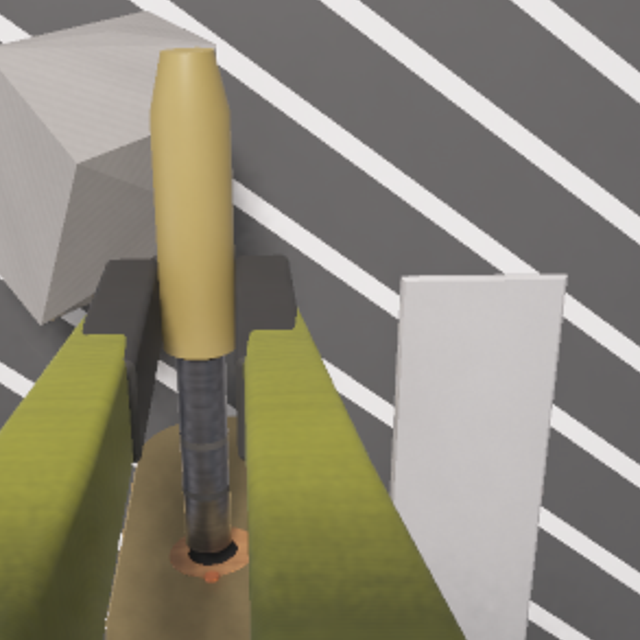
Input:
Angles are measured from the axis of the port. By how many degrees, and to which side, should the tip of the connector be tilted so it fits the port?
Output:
6° to the right
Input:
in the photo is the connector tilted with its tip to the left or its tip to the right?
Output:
left
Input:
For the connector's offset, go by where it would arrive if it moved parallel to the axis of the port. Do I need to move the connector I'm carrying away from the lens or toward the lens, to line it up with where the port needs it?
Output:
I need to move it toward the lens.
